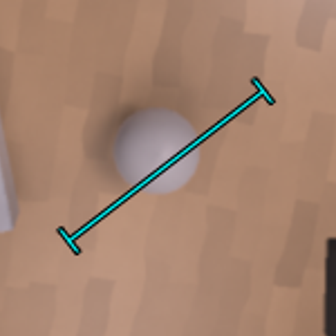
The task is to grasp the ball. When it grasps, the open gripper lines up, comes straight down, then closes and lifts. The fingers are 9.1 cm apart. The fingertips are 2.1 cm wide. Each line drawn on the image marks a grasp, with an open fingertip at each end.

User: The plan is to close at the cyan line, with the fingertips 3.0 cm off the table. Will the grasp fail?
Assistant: Yes.
